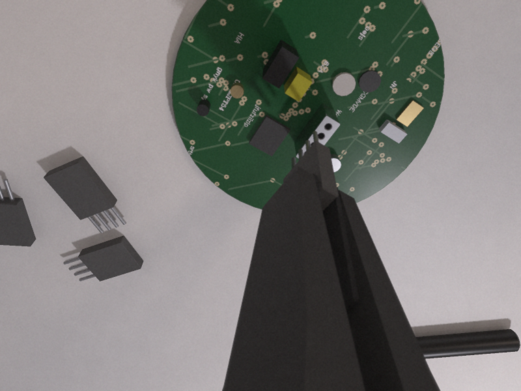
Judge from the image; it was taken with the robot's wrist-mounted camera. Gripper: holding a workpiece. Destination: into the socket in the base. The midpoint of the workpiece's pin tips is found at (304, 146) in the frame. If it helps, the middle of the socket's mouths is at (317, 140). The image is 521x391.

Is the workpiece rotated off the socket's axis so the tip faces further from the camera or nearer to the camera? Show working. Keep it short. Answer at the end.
Tip at (304, 146)
10 mm back along its center line: (305, 165)
If it were straight, that would be at (307, 163)
The difference has a component of 2.1 px further from the camera
At about 3.21 px/mm, that's 2.1 / 3.21 = 0.7 mm
Its rear end leans asin(0.7 / 10) = 4° that way, so its tip points nearer to the camera
Answer: nearer
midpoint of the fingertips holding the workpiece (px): (307, 199)
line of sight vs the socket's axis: 27°

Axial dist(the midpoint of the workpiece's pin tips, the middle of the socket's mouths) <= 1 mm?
no
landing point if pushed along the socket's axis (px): (303, 141)
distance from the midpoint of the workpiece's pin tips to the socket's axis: 4.3 mm
